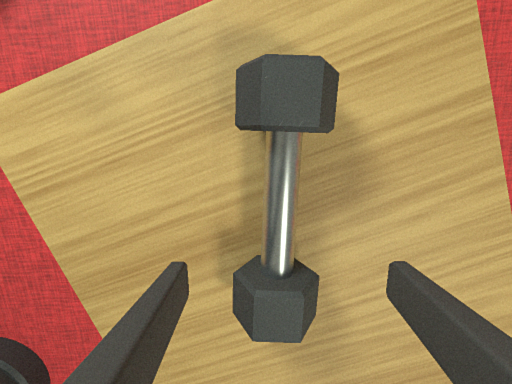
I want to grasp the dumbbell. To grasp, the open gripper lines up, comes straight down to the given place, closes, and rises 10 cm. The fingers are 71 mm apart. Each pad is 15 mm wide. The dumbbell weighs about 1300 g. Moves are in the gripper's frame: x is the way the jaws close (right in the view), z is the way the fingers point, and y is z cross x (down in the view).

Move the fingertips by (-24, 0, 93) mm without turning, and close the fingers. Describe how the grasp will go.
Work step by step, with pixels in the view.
Open fingertips: (188, 206) and (288, 205)
Their height above the table: 25 mm
Way in: a finger hits the dumbbell at (291, 203).
Answer: A finger hits the dumbbell on the way in.

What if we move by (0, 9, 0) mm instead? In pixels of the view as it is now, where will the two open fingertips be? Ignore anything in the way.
(189, 299) and (384, 299)

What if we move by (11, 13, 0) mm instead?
(219, 310) and (412, 310)

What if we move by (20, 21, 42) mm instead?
(248, 270) and (381, 270)

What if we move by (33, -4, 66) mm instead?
(272, 212) and (391, 211)
